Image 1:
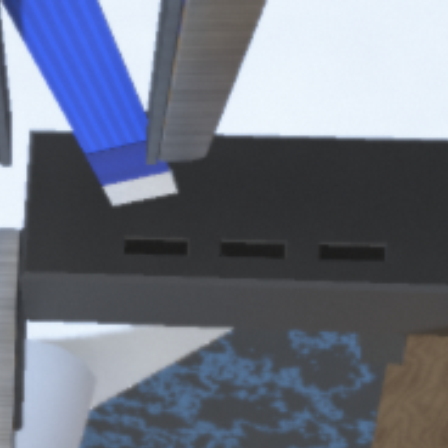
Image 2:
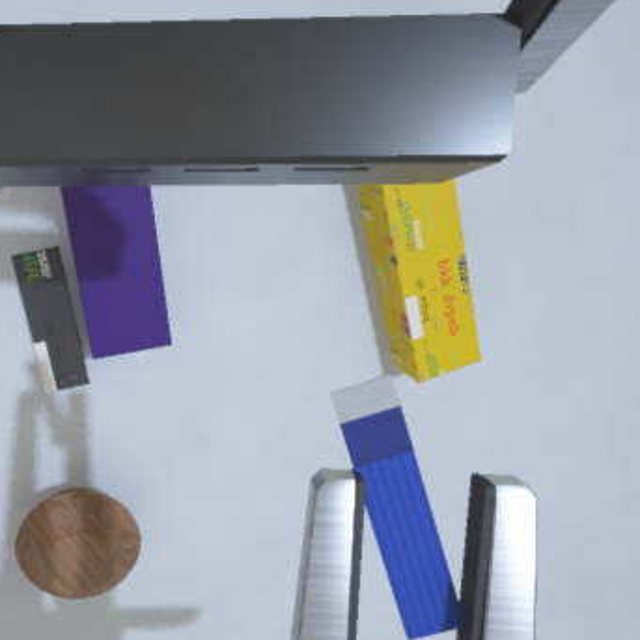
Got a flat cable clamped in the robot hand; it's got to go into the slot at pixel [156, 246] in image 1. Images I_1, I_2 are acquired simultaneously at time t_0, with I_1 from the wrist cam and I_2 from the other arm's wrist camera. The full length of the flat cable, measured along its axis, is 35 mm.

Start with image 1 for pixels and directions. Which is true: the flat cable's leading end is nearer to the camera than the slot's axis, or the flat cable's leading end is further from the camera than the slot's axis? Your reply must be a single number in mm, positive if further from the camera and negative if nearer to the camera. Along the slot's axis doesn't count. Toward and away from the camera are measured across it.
-8
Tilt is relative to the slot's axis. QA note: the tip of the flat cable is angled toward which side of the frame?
Right
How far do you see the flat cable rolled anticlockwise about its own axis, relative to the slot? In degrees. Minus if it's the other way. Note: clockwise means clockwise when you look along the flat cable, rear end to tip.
3
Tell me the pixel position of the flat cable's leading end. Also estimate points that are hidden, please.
(144, 196)
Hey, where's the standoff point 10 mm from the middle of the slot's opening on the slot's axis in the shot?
(162, 209)
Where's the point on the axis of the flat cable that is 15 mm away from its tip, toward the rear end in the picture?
(105, 114)
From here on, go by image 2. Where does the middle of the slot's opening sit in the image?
(332, 169)
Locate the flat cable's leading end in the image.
(360, 383)
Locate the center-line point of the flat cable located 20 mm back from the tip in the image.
(405, 530)
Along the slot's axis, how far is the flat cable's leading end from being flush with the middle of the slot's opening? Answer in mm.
26 mm
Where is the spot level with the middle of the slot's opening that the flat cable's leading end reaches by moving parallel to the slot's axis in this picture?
(372, 160)
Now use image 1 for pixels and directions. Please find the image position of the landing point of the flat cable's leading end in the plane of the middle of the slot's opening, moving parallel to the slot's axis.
(130, 294)
